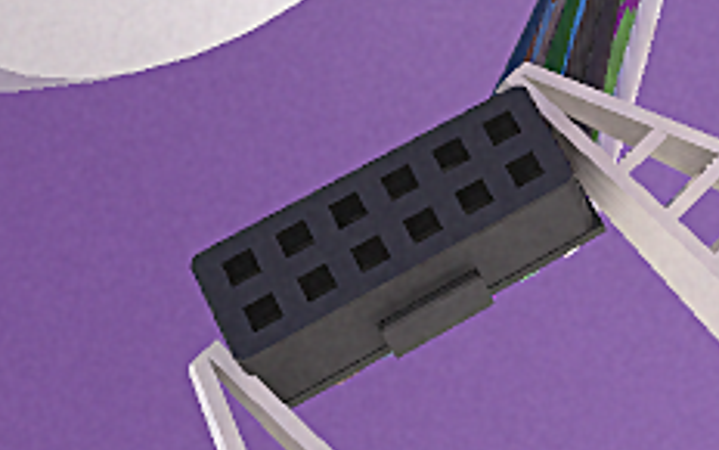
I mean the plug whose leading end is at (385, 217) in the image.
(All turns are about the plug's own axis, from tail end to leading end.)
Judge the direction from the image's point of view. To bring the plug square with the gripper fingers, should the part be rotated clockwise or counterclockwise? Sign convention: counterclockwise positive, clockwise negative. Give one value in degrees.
19
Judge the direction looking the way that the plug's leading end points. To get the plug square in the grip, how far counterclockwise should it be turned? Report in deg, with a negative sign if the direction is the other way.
-19
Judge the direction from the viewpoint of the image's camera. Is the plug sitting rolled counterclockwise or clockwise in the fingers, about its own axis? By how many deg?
Clockwise, 19°
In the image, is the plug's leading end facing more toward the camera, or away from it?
Toward
